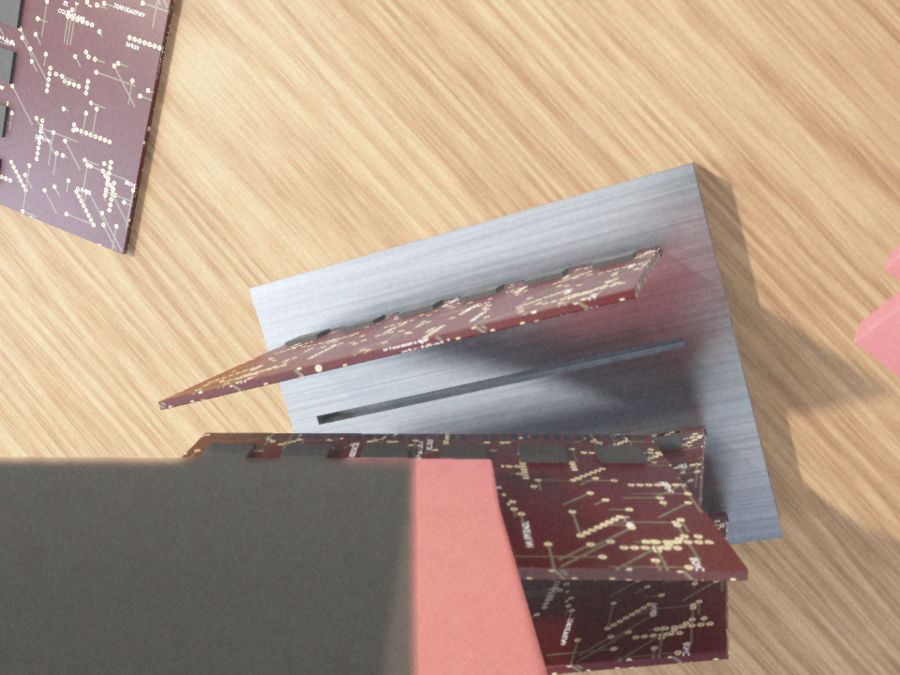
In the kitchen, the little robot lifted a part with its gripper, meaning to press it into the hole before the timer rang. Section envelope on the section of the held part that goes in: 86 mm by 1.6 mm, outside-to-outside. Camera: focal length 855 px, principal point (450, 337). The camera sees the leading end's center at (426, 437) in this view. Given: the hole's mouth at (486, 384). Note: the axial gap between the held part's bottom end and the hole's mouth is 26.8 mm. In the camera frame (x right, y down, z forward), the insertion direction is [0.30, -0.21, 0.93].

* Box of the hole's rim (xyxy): [321, 338, 677, 423]
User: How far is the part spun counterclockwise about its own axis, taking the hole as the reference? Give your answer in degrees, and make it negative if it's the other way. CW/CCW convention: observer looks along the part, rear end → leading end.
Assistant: -17
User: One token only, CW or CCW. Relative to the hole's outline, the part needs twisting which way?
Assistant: CCW
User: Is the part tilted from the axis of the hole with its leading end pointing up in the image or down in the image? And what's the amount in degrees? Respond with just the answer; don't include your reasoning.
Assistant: Down, 2 deg
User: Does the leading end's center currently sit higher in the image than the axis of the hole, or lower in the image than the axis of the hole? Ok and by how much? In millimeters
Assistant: Lower, 3.9 mm
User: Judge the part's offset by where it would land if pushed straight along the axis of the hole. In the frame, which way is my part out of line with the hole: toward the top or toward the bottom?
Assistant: bottom
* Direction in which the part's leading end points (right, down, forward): [0.01, -0.19, 0.98]
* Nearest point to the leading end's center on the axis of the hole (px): (450, 420)
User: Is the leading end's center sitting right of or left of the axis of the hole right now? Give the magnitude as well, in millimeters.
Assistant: Left, 4.8 mm
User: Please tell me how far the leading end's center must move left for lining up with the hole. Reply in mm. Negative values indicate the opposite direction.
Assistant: -4.8
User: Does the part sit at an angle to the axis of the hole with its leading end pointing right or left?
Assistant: Left
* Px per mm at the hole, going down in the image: 4.4
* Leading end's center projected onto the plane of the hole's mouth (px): (465, 399)
